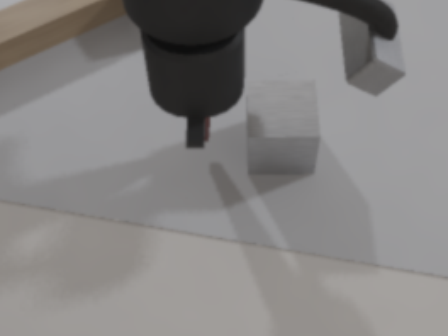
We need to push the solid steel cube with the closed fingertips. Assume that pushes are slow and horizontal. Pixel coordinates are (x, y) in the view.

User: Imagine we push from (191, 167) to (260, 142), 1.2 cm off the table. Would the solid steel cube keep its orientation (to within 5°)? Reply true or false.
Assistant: true
